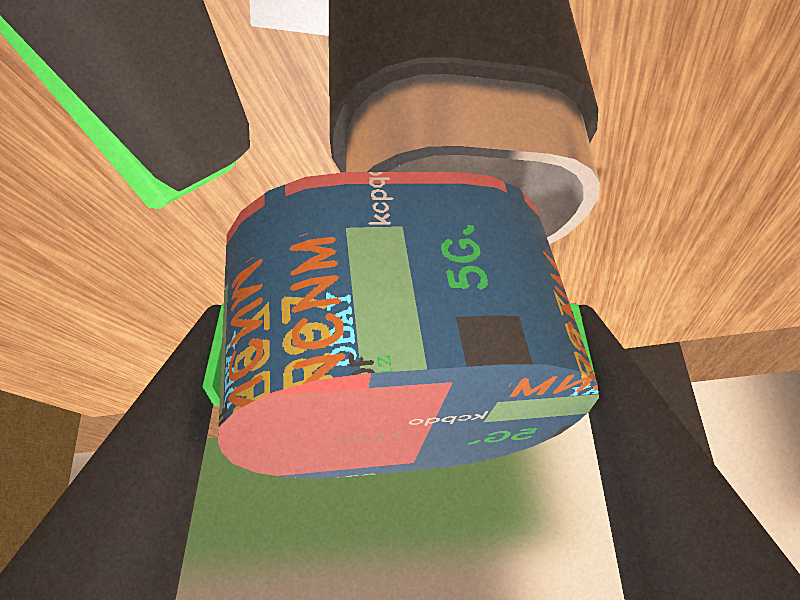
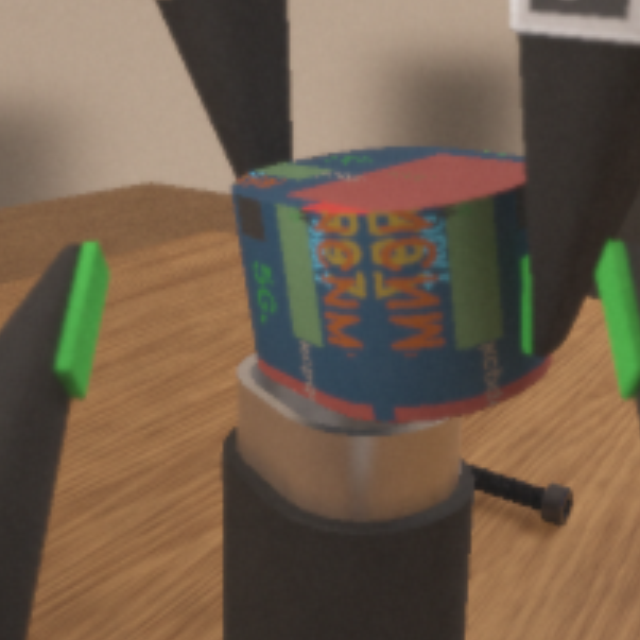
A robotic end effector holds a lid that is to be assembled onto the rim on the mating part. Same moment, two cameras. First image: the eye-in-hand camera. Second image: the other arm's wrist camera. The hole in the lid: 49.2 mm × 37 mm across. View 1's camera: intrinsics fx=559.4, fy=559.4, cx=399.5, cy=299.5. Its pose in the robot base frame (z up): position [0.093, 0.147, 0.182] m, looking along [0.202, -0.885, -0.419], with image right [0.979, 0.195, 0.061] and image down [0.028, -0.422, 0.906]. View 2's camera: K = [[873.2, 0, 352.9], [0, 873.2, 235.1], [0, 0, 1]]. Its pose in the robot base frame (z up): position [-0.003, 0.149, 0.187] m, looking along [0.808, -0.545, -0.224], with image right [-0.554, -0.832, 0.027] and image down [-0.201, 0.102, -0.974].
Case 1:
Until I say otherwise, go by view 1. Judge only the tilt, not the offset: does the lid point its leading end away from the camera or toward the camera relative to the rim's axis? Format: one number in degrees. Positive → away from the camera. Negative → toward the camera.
7
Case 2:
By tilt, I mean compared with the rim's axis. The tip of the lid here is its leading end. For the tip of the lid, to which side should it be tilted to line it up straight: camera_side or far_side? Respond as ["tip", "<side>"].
["tip", "camera_side"]
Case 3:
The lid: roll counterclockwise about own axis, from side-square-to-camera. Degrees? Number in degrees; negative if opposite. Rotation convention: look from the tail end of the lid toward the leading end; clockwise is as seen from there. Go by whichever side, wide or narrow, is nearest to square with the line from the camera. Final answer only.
-11
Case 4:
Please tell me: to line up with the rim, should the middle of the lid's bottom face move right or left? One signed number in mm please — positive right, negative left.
16
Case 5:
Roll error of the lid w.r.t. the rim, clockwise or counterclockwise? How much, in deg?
counterclockwise, 3 degrees
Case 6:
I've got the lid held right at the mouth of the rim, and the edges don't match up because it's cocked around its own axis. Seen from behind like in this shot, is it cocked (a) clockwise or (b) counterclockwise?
b
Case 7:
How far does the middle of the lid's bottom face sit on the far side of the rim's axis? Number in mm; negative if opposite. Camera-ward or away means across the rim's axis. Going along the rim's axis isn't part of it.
-6
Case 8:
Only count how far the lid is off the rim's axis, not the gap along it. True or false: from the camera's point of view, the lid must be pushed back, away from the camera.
True
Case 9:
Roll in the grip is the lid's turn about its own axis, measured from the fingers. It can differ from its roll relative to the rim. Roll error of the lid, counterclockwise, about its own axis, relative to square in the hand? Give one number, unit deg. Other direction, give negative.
-7
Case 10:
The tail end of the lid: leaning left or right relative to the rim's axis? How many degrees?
right, 5 degrees
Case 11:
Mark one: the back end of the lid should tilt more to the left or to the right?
left
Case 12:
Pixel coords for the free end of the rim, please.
[471, 210]
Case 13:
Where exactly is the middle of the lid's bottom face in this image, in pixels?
[386, 257]
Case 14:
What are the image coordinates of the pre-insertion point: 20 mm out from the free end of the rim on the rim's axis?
[484, 305]
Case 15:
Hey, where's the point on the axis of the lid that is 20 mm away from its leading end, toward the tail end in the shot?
[401, 359]
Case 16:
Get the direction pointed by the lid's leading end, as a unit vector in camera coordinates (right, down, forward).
[-0.13, -0.84, 0.53]
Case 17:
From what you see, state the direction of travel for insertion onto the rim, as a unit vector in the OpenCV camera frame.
[-0.06, -0.91, 0.42]
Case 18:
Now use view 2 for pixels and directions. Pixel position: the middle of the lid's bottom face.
[398, 353]
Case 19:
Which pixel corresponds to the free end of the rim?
[346, 381]
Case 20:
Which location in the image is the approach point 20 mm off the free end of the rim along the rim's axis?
[349, 281]
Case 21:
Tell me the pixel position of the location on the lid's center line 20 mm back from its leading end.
[386, 242]
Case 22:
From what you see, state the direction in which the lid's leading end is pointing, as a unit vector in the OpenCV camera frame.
[0.11, 0.96, 0.26]
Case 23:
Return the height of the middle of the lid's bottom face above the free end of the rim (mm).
12 mm
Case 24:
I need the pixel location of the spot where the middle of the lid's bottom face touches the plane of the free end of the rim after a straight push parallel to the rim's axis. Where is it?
[395, 416]
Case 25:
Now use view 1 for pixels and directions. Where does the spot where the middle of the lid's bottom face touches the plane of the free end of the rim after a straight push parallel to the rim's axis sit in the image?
[383, 201]
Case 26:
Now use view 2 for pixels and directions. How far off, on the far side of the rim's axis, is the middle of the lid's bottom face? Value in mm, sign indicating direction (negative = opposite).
-15
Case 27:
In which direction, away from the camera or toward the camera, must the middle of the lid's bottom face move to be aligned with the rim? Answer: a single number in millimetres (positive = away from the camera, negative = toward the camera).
15
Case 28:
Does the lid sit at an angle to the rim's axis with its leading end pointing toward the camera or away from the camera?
away
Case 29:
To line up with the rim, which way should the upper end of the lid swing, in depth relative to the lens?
Away from the lens
